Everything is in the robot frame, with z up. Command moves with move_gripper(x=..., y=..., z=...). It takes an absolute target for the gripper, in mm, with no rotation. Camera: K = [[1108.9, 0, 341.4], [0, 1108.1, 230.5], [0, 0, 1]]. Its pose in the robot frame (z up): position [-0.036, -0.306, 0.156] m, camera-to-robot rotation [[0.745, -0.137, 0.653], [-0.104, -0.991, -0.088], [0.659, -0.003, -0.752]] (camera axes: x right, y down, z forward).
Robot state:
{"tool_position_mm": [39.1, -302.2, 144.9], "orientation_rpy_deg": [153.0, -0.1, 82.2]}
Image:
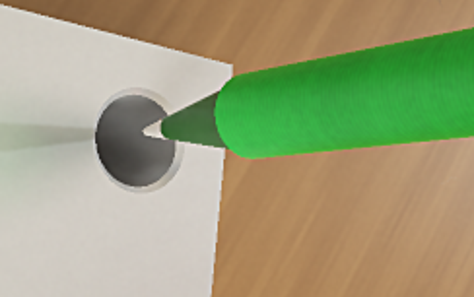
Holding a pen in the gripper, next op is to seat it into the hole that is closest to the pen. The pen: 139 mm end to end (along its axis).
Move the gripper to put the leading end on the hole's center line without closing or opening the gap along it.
move_gripper(x=39.0, y=-303.2, z=144.9)
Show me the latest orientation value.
[153.0, -0.1, 82.2]
